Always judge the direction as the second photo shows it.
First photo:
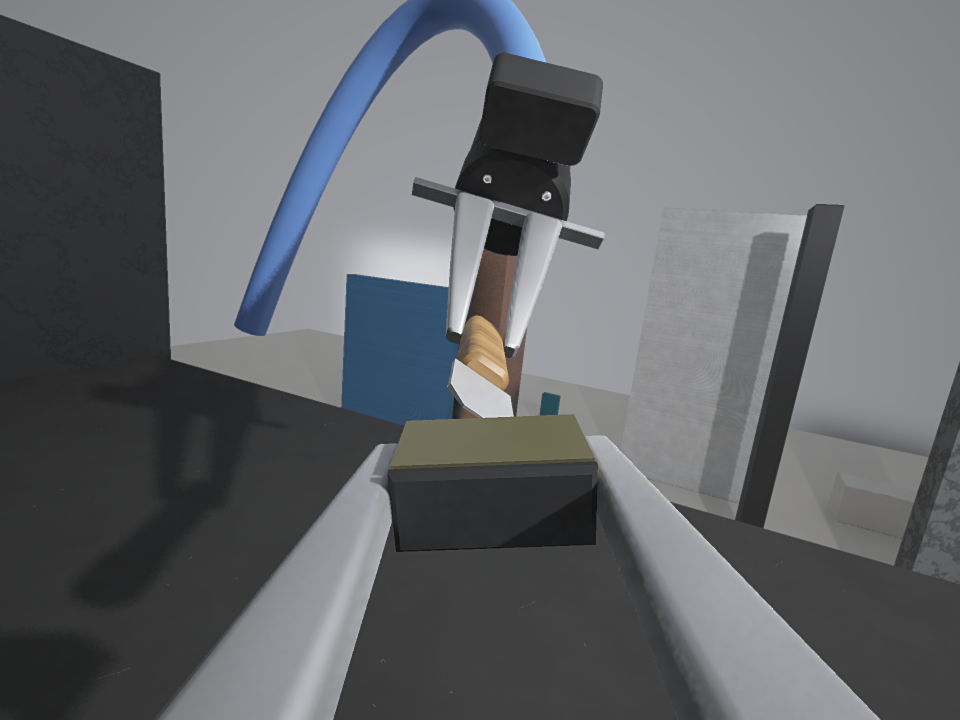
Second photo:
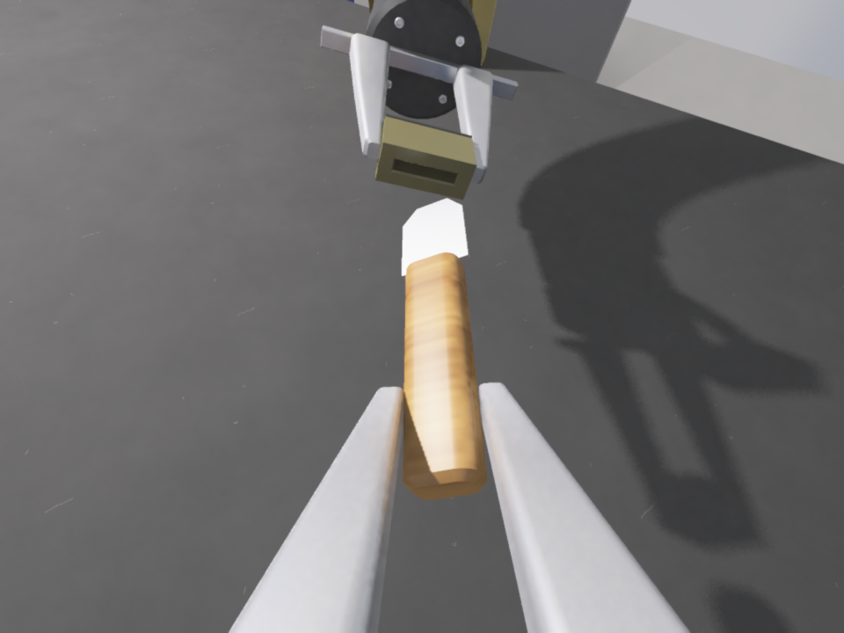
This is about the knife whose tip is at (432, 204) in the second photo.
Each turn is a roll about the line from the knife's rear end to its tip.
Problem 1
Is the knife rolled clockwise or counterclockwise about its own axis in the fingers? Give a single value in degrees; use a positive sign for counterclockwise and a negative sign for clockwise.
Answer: 20
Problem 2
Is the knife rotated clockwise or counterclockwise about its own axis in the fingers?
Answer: counterclockwise
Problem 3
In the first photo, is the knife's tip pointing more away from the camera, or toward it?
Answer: toward
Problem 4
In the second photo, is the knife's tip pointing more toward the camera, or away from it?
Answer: away
